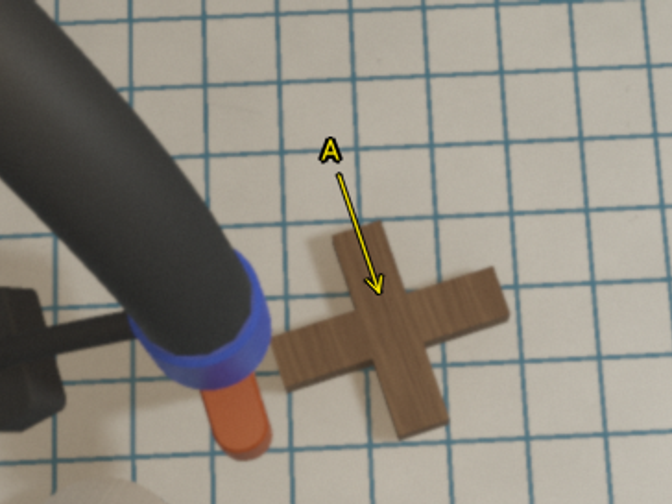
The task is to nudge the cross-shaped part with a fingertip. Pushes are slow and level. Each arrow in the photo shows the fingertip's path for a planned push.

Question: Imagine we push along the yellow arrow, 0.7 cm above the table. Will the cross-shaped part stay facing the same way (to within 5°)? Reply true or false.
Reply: true
